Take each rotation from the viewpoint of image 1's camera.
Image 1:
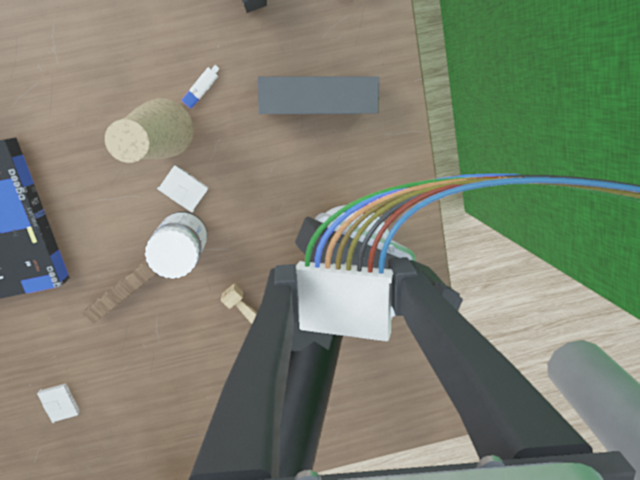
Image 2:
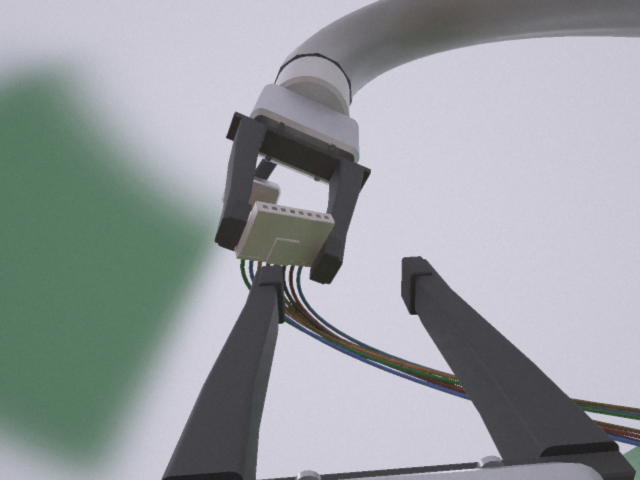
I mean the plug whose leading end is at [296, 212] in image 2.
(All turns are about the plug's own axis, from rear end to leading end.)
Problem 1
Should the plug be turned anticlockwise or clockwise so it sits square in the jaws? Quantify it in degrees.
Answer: Anticlockwise, 21°
